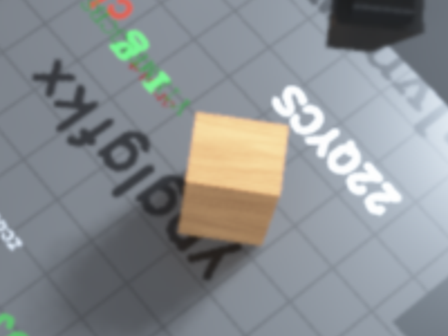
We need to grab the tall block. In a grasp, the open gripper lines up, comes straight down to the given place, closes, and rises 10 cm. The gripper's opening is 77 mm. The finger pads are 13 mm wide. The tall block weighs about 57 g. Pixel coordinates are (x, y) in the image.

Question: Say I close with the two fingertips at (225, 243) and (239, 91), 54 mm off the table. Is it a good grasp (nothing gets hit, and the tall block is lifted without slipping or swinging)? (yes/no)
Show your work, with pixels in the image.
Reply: Way in: clear.
The fingers overlap it by 11 mm from their tips.
Width at the pads: 35 mm
Once gripped, the pads press on it head-on.
Weight: about 57 g
Center of mass: (230, 181), 1 mm horizontally from the middle of where it's gripped
The pads can hold that.
Answer: yes
